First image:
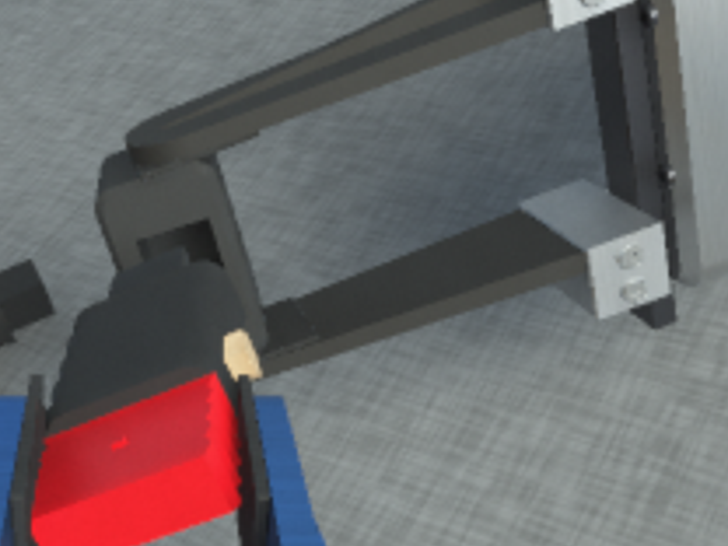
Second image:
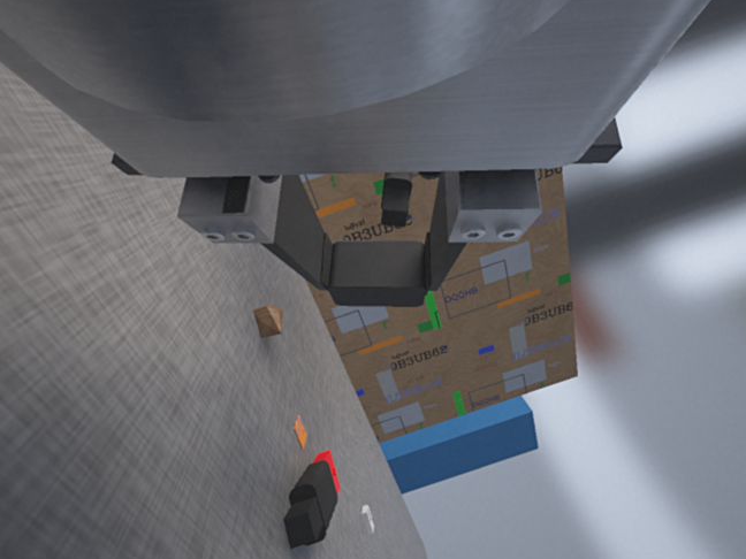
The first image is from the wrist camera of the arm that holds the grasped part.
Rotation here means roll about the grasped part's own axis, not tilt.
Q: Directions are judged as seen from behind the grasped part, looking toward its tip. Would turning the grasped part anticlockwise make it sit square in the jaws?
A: No

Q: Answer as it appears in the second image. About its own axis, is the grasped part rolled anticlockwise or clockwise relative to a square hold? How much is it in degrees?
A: Clockwise, 25°

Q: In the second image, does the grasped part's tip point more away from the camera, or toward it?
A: Toward

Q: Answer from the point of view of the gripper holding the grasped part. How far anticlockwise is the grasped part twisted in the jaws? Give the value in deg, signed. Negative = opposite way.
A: 25

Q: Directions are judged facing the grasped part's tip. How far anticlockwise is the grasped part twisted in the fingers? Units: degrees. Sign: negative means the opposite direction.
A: -25
